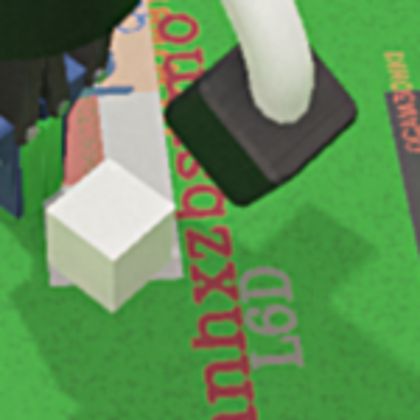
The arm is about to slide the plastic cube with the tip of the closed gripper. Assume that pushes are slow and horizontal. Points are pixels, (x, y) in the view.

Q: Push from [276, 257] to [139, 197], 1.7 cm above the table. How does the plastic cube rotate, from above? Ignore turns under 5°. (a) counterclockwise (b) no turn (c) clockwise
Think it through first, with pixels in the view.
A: In the view, it goes mostly left.
The center of mass is at [110, 235]. Projected to the push's height, it's at [110, 226].
The push's line passes above the center of mass.
Pushing left, above the center of mass, turns it counterclockwise.
Answer: a
